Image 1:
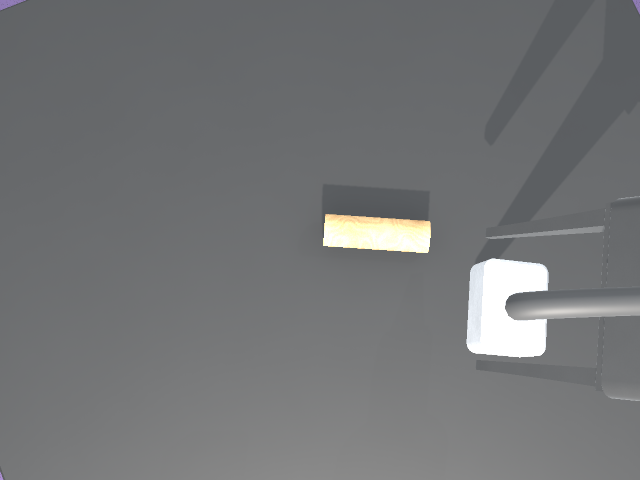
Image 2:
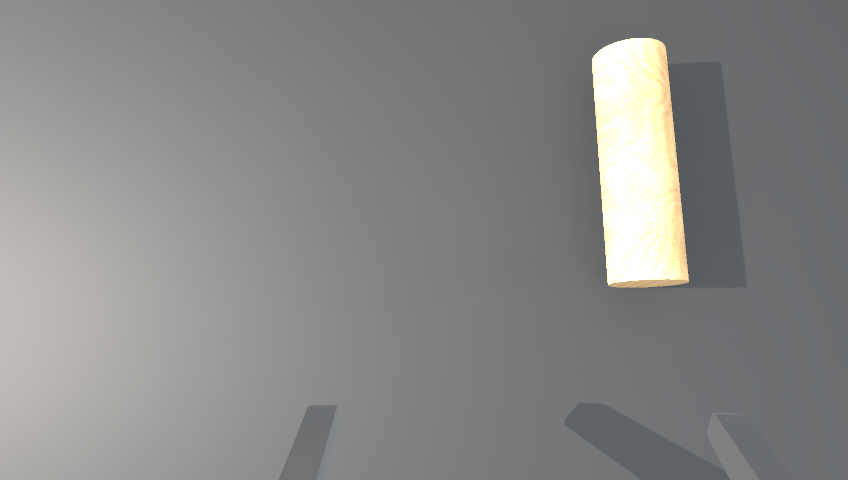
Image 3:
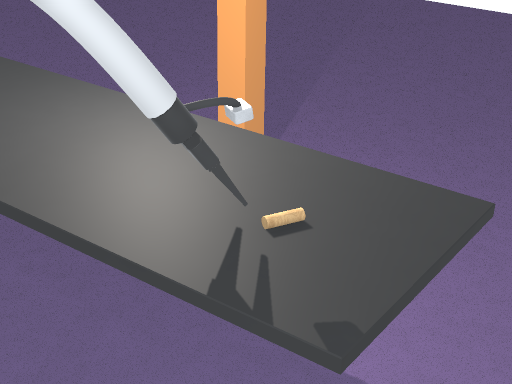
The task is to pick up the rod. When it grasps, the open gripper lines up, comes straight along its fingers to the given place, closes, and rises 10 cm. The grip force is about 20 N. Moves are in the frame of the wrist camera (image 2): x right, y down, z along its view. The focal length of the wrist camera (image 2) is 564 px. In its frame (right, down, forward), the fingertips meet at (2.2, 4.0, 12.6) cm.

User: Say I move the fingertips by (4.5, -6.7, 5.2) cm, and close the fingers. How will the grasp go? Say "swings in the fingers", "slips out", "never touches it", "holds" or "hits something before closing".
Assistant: holds

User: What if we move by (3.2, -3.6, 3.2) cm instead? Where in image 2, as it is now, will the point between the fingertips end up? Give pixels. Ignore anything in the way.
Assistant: (616, 252)

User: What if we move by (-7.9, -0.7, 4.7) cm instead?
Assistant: (236, 347)
